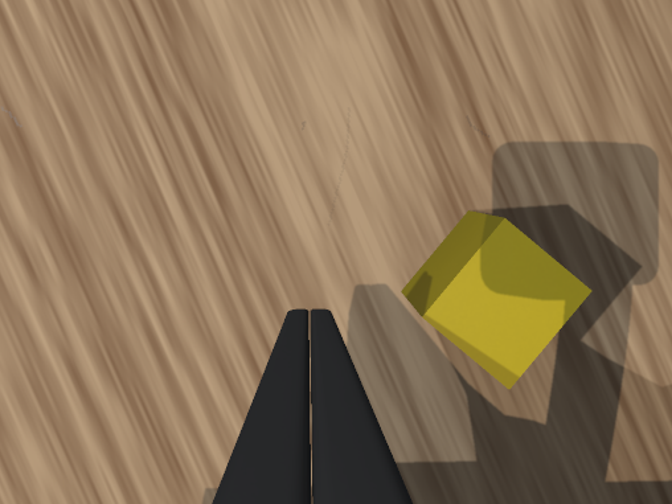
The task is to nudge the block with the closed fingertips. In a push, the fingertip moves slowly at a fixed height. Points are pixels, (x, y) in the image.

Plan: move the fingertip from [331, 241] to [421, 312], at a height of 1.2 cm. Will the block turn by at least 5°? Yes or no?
Yes
